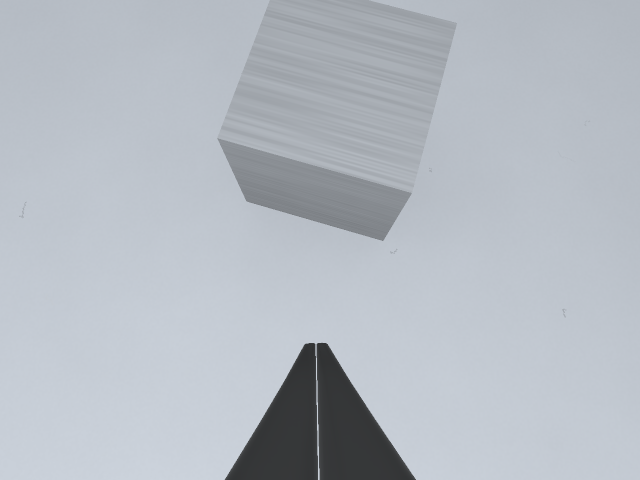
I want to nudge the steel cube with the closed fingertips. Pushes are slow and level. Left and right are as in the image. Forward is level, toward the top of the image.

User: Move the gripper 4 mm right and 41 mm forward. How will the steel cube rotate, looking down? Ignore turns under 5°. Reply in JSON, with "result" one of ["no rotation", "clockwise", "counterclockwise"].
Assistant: {"result": "no rotation"}

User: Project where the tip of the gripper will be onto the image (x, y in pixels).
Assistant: [332, 171]

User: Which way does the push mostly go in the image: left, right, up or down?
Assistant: up

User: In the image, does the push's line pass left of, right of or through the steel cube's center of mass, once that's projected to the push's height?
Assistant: Through it
